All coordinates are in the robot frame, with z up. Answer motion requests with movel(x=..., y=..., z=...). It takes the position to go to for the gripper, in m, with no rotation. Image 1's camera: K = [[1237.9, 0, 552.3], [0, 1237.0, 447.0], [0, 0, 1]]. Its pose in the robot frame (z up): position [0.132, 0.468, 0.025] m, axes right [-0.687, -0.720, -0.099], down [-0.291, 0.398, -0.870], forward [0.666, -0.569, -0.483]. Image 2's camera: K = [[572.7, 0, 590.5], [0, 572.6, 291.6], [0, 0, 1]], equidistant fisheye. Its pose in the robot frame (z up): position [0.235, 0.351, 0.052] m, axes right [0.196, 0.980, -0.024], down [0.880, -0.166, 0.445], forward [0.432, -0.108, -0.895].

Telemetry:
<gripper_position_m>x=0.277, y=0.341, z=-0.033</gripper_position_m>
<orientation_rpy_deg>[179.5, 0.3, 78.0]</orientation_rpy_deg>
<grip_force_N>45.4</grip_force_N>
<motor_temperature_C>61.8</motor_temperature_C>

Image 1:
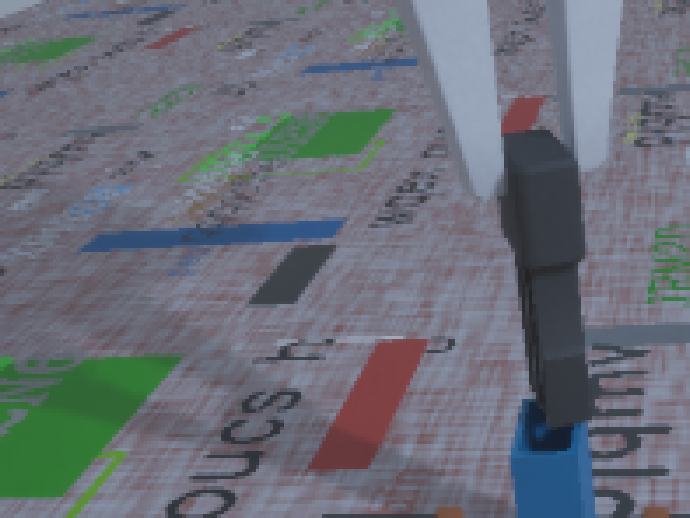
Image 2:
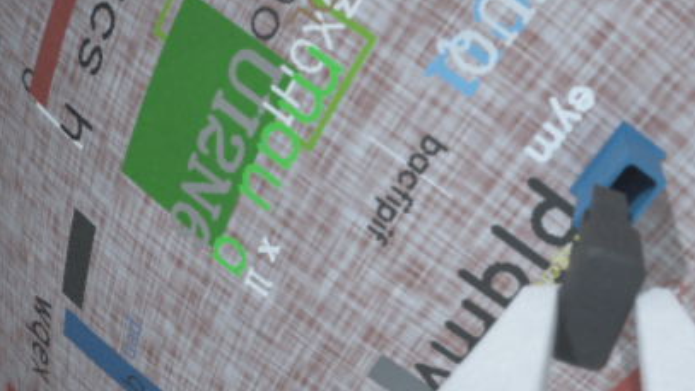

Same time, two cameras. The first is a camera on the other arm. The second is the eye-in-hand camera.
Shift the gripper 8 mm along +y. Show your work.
Now at x=0.277, y=0.341, z=-0.033
Move by x=0.000, y=0.008, z=0.000
x: 0.277 + 0.000 = 0.277
y: 0.341 + 0.008 = 0.349
z: -0.033 + 0.000 = -0.033
Answer: movel(x=0.277, y=0.349, z=-0.033)

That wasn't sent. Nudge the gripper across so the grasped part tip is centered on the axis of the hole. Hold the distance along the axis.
movel(x=0.274, y=0.347, z=-0.033)
